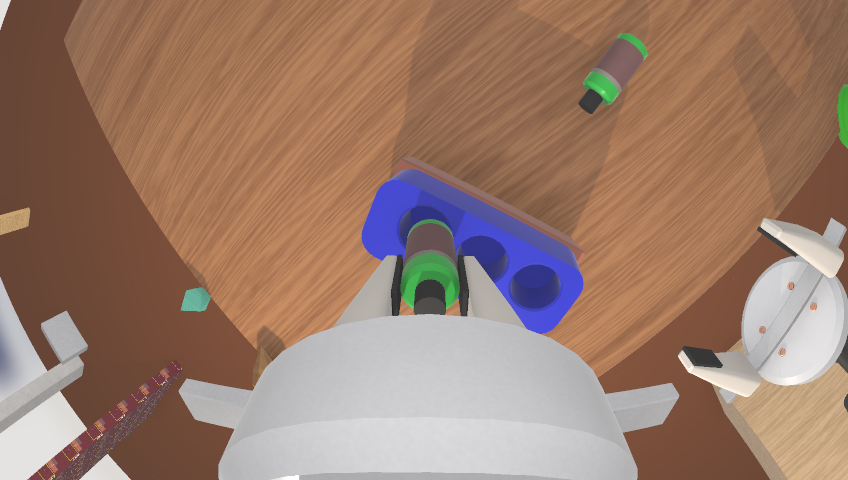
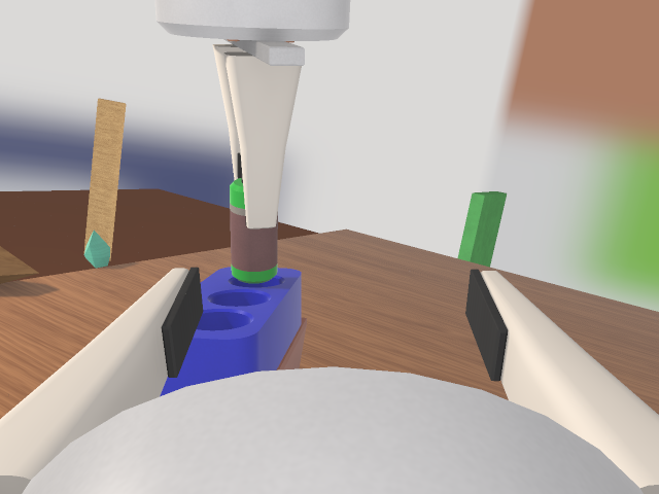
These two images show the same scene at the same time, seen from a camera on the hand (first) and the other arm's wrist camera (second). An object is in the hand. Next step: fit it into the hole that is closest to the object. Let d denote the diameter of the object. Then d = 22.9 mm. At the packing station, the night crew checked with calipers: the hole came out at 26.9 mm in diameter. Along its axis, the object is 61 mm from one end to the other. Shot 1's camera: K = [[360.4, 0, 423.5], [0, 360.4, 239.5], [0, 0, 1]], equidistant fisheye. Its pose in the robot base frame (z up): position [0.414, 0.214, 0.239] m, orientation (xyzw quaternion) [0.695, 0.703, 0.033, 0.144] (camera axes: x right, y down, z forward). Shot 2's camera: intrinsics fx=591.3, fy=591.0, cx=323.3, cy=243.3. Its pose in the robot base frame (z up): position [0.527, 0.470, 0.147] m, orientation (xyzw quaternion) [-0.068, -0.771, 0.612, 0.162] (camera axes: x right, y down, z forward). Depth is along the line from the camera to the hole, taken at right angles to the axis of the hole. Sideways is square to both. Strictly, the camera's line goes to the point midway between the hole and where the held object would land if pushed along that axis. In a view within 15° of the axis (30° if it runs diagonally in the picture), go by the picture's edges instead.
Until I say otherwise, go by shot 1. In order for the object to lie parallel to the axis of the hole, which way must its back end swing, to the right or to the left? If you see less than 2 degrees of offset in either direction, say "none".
left
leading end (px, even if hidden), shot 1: [430, 239]
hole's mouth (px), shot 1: [423, 232]
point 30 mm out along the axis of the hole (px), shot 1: [408, 256]
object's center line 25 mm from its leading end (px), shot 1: [430, 262]
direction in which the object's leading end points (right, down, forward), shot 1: [0.02, -0.42, 0.91]
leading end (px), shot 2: [254, 275]
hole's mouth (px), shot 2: [256, 280]
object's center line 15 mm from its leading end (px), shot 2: [254, 247]
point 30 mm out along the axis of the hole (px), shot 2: [256, 222]
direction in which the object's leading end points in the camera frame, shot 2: [-0.04, 0.93, 0.38]
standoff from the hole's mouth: 4 mm
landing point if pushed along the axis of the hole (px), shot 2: [254, 282]
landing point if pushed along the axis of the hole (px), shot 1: [431, 236]
